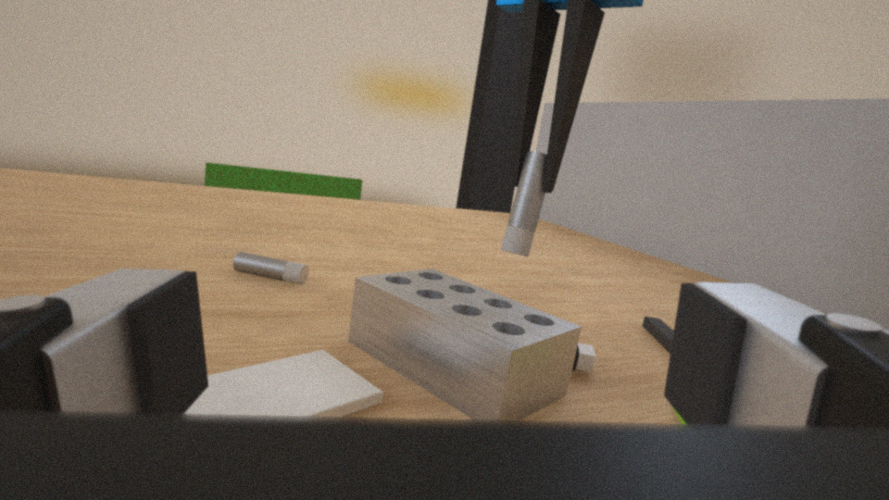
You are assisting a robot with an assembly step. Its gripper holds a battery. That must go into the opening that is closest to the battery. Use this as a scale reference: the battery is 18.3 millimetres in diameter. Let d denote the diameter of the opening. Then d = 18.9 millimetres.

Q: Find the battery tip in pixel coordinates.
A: (514, 253)

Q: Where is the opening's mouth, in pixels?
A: (498, 303)

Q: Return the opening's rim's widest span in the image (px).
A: 29 px

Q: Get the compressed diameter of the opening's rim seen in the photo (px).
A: 8 px

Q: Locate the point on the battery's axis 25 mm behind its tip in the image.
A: (524, 216)

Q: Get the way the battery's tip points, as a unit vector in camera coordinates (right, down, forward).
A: [-0.26, 0.97, 0.01]

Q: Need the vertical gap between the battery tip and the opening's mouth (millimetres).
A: 33.8 mm

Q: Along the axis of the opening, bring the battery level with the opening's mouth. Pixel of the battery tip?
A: (505, 303)

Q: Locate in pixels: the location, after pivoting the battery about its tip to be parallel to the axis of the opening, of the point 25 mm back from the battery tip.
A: (521, 215)

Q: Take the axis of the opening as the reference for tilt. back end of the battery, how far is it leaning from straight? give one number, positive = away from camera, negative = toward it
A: +12°

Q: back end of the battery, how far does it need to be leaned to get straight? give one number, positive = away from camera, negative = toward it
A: -12°

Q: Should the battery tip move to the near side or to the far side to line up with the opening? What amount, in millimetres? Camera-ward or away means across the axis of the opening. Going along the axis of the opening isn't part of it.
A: Can't tell exactly from this view: somewhere between 8.0 mm to the near side and 2.0 mm to the far side. I'd look again from closer, or from another side.

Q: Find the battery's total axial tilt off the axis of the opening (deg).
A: 13°
